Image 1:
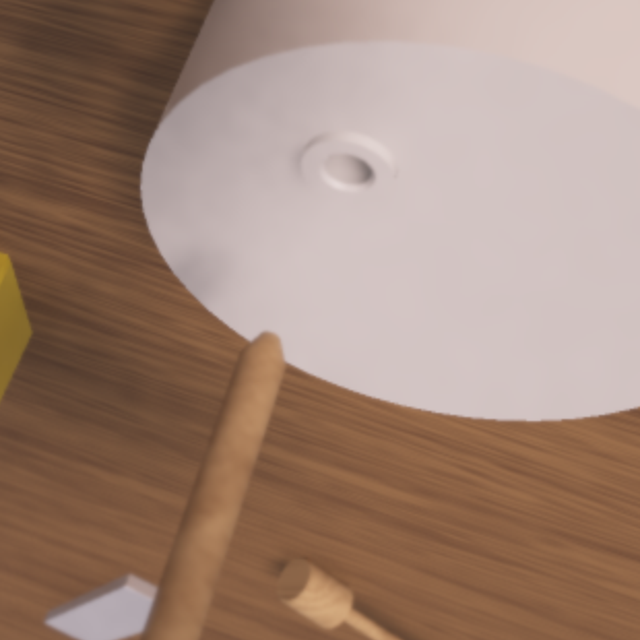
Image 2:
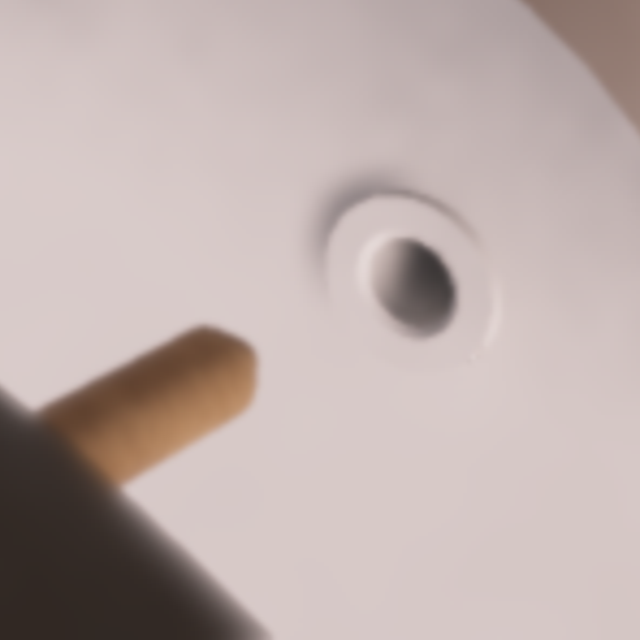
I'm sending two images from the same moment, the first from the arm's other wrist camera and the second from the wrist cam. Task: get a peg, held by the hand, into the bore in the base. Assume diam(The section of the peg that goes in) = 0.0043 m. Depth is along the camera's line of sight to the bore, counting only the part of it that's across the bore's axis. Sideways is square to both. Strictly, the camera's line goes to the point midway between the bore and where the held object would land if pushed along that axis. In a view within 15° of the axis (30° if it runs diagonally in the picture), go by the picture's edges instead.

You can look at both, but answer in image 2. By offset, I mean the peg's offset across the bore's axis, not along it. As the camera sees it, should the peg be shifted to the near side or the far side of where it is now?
the far side
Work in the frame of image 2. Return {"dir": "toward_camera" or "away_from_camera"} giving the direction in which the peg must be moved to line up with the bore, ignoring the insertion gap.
{"dir": "away_from_camera"}
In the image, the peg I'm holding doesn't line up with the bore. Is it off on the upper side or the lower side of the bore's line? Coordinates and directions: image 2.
upper
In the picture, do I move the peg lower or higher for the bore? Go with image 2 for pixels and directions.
Move it lower in the picture.
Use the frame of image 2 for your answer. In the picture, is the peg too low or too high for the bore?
It's too high in the picture.
